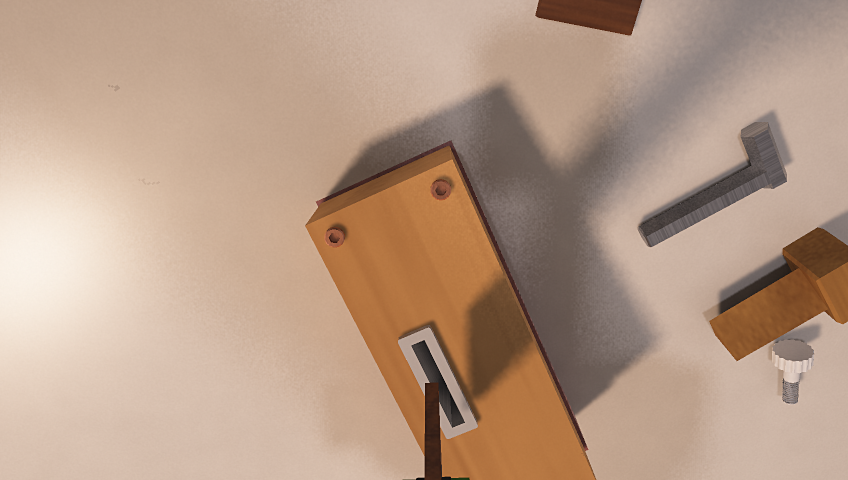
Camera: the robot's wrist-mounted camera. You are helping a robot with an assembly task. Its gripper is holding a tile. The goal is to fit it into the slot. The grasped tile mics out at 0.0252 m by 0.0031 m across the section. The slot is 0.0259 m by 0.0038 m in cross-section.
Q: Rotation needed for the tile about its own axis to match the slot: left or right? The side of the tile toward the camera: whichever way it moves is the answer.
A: Left
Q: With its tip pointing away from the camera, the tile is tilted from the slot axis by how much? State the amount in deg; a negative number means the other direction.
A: 0
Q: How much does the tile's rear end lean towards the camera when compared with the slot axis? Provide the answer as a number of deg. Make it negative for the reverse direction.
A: 0
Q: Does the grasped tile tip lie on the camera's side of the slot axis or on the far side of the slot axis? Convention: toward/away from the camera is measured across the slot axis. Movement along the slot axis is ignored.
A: Far side
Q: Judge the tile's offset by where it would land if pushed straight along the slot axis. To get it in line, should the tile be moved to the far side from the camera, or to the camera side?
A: To the camera side, 4.3 mm.
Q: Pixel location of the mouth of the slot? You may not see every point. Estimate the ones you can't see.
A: [438, 384]
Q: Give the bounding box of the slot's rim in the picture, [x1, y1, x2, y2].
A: [410, 339, 465, 427]
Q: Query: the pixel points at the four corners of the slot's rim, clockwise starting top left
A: [410, 345], [424, 339], [465, 422], [452, 427]
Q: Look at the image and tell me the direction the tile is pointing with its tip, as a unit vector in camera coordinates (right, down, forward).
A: [0.00, -0.27, 0.96]
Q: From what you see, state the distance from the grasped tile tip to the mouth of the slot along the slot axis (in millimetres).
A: 14.8 mm
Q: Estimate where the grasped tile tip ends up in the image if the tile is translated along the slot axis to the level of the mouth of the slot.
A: [433, 399]
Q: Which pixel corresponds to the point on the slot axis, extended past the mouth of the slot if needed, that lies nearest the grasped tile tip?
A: [439, 413]
